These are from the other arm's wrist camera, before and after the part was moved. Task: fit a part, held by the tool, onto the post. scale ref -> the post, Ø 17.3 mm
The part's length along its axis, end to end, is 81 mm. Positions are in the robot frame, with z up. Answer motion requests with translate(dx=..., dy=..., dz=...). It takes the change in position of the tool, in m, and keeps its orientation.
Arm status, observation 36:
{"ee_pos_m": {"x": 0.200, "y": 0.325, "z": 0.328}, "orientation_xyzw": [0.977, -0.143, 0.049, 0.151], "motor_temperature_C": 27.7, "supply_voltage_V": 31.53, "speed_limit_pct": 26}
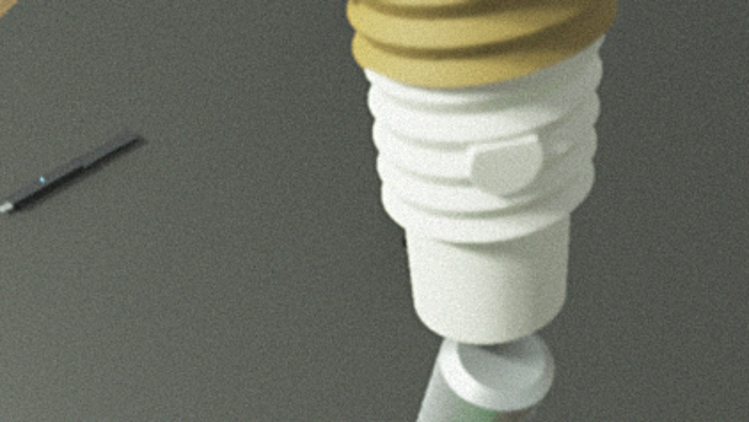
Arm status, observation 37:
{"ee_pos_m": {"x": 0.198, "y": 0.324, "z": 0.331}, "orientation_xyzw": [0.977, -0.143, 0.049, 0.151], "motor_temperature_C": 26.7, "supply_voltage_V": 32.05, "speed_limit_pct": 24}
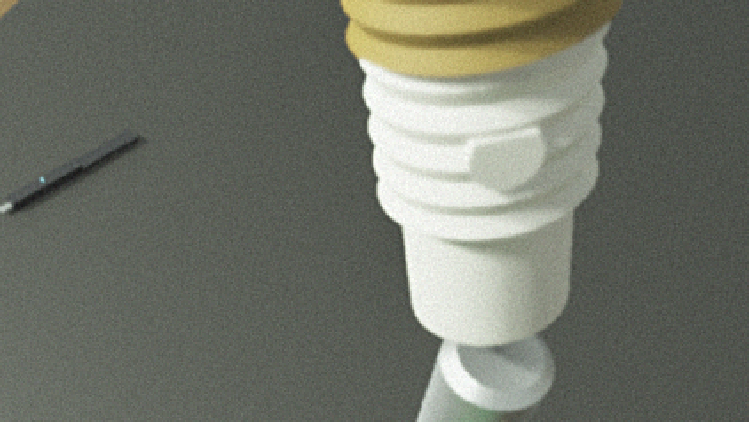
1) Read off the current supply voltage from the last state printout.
32.05 V
